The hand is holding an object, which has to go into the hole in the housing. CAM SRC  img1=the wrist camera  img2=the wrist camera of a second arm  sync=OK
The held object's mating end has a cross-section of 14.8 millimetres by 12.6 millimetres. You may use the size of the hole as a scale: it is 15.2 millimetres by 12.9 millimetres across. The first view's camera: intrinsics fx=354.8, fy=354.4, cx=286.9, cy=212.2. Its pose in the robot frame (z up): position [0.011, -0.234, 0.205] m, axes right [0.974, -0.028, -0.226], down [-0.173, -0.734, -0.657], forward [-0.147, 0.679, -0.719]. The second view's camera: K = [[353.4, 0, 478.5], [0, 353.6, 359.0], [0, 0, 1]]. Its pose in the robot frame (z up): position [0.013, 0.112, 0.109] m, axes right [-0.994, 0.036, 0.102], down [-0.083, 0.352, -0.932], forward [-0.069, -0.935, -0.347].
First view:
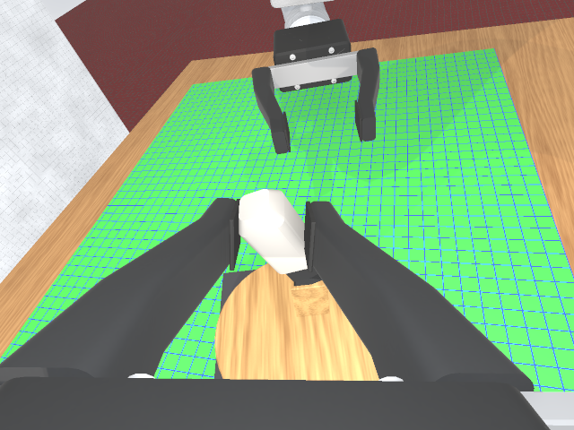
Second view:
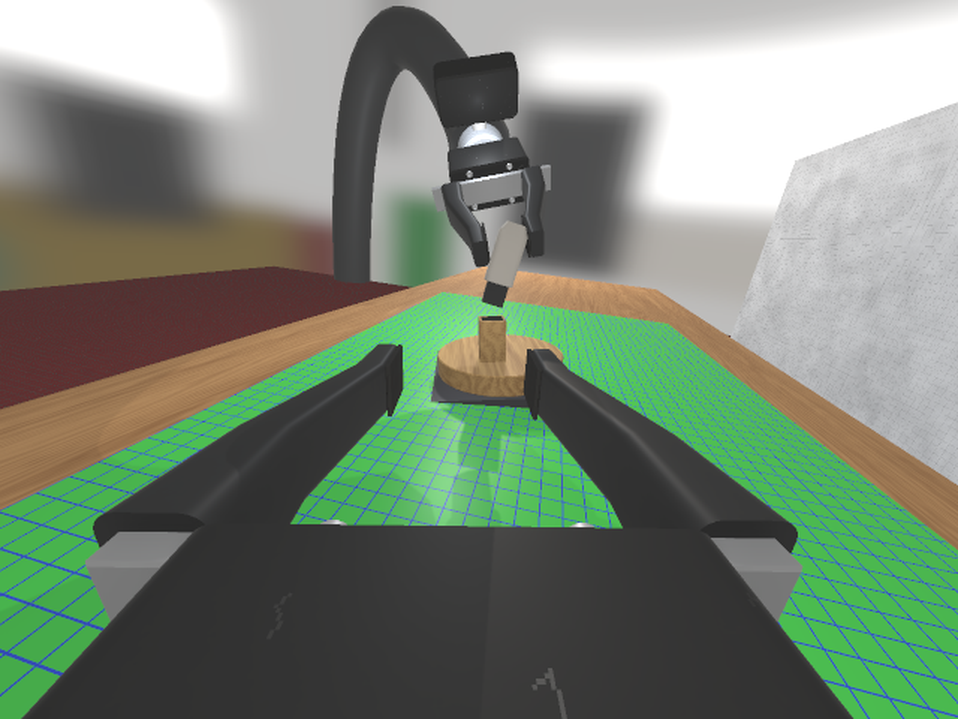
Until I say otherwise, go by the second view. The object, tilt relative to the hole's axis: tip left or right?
left
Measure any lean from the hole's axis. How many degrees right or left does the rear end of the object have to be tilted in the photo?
17° left.
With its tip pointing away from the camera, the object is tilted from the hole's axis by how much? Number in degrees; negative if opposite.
-7
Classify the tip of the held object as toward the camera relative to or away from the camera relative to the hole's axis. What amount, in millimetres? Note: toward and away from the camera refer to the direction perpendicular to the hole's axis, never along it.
away, 2.5 mm
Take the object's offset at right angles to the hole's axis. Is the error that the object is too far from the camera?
Yes
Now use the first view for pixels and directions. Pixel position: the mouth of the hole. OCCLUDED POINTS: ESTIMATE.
(307, 273)
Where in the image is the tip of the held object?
(307, 267)
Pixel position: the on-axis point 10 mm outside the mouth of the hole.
(306, 262)
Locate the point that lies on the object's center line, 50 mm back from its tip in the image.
(260, 212)
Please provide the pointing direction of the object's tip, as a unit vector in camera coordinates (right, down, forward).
[0.40, 0.54, 0.74]
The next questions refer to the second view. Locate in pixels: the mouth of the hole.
(492, 318)
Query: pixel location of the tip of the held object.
(491, 304)
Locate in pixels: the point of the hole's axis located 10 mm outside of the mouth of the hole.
(492, 304)
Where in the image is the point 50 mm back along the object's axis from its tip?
(513, 232)
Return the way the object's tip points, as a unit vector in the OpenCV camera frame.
[-0.28, 0.93, 0.24]
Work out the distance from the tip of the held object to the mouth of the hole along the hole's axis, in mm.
9.6 mm
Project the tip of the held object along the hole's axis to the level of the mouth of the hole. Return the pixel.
(491, 317)
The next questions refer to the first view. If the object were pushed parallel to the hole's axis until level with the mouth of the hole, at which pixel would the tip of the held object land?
(308, 277)
